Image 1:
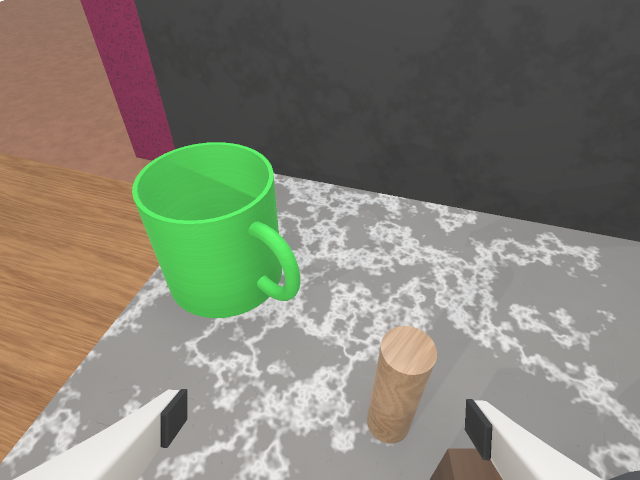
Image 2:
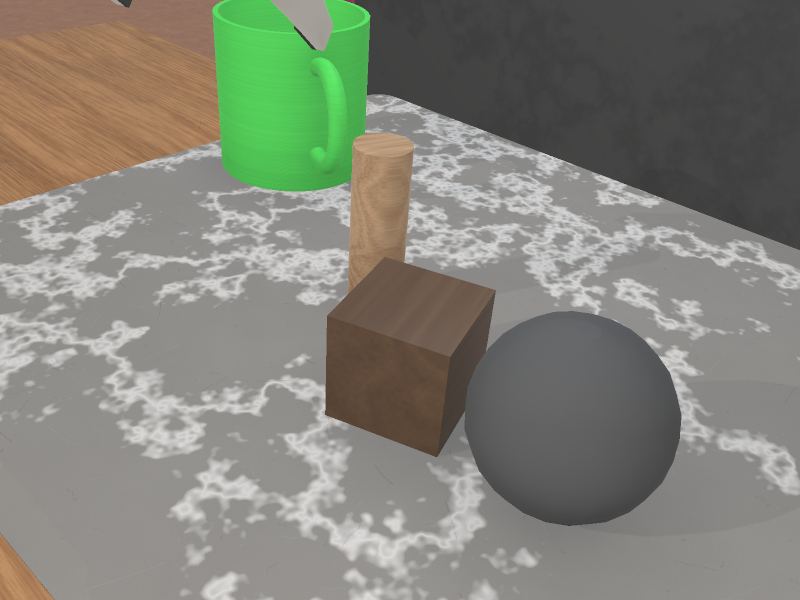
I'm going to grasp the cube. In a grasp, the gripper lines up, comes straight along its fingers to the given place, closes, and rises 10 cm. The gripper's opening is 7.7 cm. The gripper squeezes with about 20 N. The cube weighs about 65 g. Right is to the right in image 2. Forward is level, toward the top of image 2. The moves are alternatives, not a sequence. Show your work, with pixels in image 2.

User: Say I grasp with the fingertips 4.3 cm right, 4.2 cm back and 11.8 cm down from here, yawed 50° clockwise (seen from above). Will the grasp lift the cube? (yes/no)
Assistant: Open fingertips: [317, 310] and [348, 436]
Their height above the table: 1.9 cm
Way in: clear.
The fingers overlap it by 0.7 cm from their tips.
They meet a corner or a slope.
That's too steep for friction to hold.
Answer: no

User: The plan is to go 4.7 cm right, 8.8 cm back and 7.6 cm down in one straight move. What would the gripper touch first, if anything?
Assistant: Path of the gripper's tip: [221, 16] to [337, 355]
Height above the table: 13.7 cm to 6.1 cm
Nothing is in the way.
Answer: Nothing

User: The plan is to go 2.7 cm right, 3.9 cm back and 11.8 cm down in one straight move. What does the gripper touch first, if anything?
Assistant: Path of the gripper's tip: [221, 16] to [290, 358]
Height above the table: 13.7 cm to 1.9 cm
After 9.2 cm, a finger hits the cube at [359, 316].
Answer: The cube

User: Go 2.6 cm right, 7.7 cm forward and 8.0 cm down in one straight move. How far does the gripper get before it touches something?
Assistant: Path of the gripper's tip: [221, 16] to [315, 148]
Height above the table: 13.7 cm to 5.7 cm
After 7.6 cm, a finger hits the cylinder at [365, 143].
Answer: About 7.6 cm
